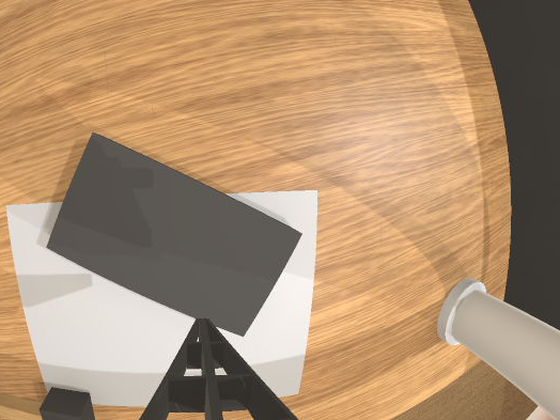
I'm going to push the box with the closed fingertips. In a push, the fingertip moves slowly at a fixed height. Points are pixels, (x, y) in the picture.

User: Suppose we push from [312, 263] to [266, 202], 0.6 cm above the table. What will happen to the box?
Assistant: It slides, and turns counterclockwise by about 20° (seen from above).
